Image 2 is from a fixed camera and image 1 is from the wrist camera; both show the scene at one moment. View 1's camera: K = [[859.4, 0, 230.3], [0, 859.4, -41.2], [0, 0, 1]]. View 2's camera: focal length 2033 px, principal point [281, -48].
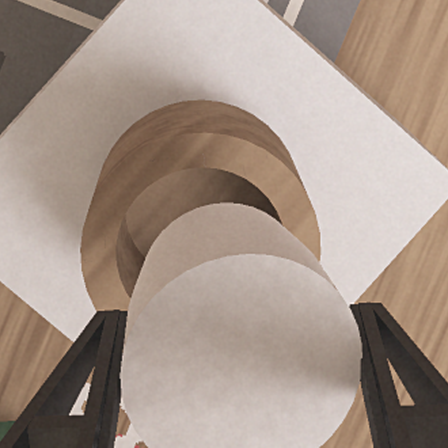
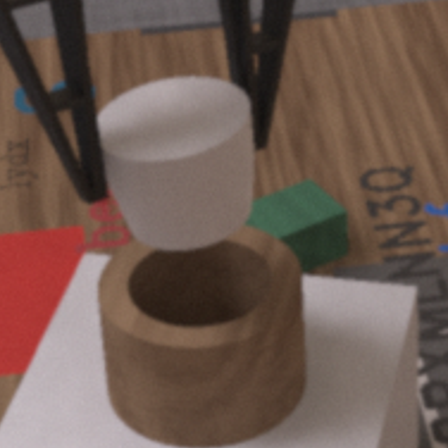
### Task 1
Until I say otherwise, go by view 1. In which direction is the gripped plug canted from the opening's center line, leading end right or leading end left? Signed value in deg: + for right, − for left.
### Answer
-4

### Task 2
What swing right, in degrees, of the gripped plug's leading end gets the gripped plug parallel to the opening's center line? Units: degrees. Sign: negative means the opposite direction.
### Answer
+4

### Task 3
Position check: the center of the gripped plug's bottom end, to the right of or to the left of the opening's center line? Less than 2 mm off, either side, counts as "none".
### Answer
Right

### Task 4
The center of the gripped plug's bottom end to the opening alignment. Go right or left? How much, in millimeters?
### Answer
3 mm left

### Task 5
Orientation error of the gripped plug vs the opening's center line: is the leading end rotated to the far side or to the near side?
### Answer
Near side

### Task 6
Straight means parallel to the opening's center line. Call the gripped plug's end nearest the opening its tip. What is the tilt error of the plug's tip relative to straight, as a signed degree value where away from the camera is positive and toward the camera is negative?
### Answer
-5°

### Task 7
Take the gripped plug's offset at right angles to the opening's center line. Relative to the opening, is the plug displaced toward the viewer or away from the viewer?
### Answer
Toward the viewer

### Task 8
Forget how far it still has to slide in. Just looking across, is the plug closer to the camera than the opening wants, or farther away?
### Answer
closer

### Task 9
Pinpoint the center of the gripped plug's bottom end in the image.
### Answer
[222, 279]

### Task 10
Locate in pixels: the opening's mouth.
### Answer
[201, 251]

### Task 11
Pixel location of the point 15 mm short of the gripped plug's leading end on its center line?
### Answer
[234, 333]

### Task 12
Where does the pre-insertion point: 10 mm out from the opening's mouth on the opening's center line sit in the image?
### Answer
[202, 274]

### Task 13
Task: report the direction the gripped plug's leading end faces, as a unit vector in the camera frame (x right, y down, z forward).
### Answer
[-0.13, -0.14, 0.98]

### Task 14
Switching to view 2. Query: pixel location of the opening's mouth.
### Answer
[200, 281]

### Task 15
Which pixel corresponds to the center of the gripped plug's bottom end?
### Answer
[190, 214]

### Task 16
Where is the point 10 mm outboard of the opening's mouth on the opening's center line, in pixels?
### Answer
[197, 243]

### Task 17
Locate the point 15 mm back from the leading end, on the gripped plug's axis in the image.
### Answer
[178, 153]

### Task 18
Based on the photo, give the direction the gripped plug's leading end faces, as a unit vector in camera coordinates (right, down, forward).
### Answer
[0.15, 0.89, 0.44]

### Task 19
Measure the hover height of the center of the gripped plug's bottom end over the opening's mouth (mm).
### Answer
21

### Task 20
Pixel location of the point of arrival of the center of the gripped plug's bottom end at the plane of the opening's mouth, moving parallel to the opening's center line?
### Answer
[196, 295]

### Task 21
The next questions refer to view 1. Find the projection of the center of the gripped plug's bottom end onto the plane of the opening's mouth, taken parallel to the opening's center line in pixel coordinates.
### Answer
[217, 230]

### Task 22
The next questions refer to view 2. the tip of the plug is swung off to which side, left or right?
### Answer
right

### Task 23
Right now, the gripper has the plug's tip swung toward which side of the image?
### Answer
Right
